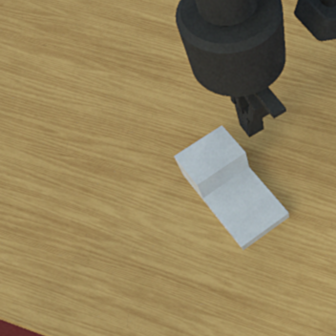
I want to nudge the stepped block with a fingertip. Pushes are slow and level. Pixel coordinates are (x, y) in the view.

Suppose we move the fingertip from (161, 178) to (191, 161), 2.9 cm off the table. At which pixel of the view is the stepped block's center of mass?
(223, 177)

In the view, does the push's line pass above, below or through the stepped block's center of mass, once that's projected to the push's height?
Above it

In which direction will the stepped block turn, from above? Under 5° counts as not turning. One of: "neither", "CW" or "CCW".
CW
